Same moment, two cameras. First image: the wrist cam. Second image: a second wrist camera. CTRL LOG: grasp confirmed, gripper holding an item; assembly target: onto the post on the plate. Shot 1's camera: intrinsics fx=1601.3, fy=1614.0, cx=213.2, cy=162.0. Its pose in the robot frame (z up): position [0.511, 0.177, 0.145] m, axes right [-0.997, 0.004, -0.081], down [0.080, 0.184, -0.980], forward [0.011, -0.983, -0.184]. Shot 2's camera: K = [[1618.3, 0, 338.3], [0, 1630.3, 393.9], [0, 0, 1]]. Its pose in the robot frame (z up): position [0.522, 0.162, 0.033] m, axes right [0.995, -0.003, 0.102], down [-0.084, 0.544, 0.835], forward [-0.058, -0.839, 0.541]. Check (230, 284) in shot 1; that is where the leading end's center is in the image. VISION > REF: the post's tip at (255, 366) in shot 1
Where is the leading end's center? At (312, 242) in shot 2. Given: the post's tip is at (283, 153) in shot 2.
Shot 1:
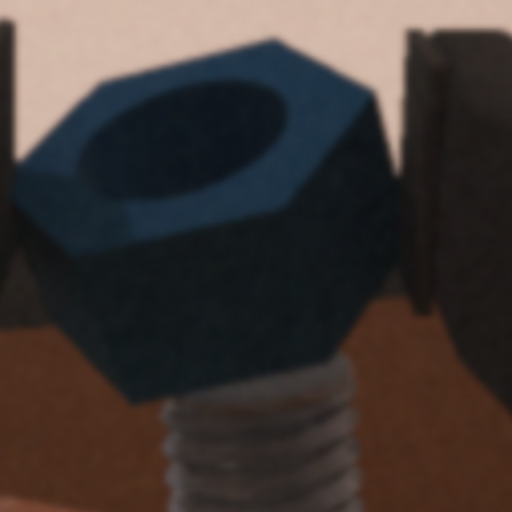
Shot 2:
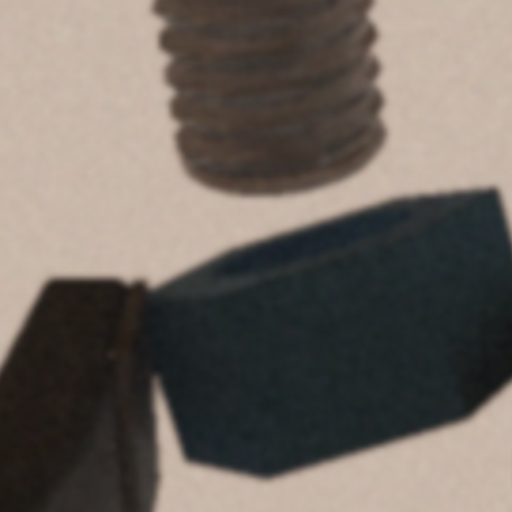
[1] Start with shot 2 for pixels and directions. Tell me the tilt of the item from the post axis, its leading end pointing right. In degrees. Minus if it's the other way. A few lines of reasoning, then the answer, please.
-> Leading end at (312, 242)
10 mm back along its center line: (342, 341)
If it were straight, that would be at (323, 332)
The difference has a component of 17.7 px right
At about 10.21 px/mm, that's 17.7 / 10.21 = 1.7 mm
Its back end leans asin(1.7 / 10) = 10° that way, so its leading end points left
Final answer: -10
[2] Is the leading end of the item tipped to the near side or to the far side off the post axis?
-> far side
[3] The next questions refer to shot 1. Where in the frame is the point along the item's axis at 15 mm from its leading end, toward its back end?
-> (187, 155)
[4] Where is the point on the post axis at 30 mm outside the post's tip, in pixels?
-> (231, 66)
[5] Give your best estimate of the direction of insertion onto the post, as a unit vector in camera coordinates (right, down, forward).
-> [0.08, 0.98, 0.18]
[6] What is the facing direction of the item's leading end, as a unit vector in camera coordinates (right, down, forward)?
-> [0.27, 0.83, 0.49]
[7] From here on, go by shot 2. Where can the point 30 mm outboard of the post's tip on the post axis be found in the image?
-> (318, 421)
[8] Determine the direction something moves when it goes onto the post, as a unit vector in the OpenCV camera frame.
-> [-0.10, -0.84, -0.54]
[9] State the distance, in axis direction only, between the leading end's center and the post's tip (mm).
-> 8.9 mm
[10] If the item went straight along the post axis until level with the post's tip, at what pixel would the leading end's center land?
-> (301, 156)
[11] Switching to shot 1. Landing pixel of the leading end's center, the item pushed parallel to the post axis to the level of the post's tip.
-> (237, 371)
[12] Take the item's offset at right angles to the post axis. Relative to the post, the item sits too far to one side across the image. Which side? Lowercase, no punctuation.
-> left
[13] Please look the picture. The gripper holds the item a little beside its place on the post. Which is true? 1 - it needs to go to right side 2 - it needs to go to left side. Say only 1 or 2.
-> 1
